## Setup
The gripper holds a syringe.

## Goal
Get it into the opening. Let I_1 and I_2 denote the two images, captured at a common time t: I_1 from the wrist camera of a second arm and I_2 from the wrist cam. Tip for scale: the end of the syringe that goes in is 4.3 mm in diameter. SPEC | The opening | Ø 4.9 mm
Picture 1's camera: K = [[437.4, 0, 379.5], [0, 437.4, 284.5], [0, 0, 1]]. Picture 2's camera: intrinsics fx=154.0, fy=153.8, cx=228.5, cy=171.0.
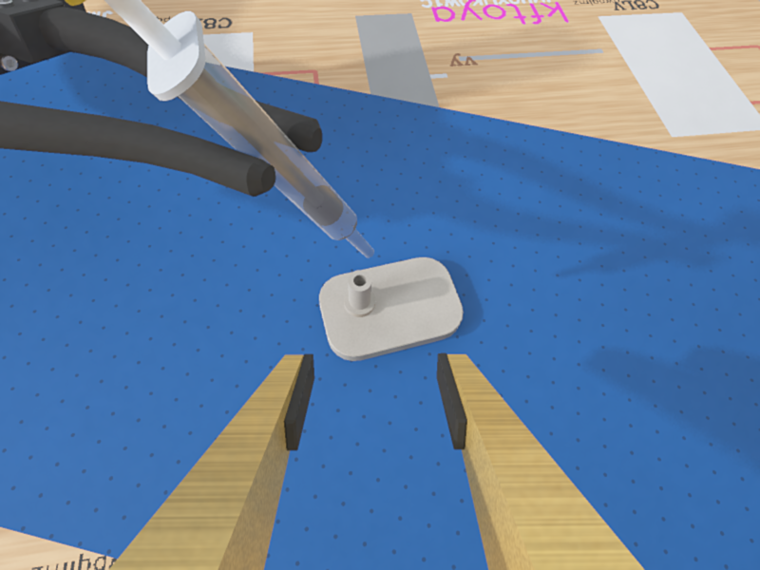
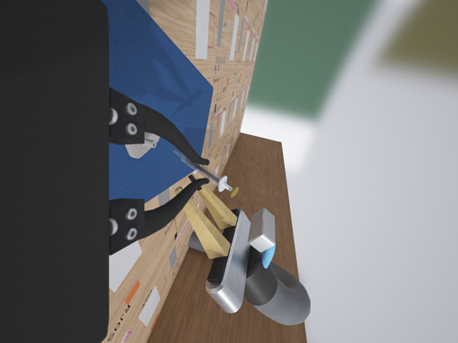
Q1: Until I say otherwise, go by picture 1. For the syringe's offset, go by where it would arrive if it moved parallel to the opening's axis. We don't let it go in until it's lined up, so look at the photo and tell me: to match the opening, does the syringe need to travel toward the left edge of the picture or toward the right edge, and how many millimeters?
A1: Toward the left edge, 3.1 mm
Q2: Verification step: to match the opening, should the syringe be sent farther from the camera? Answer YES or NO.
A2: YES
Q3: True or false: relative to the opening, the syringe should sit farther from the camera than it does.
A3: True
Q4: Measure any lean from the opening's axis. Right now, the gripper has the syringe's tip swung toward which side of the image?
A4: Right
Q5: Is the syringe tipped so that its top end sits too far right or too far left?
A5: left
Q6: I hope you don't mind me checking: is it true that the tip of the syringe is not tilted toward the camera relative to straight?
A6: Yes
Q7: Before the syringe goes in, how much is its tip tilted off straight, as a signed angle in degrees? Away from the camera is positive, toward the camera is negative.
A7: +4.3°
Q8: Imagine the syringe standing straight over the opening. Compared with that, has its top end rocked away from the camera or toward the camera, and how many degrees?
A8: Toward the camera, 4.3 degrees.
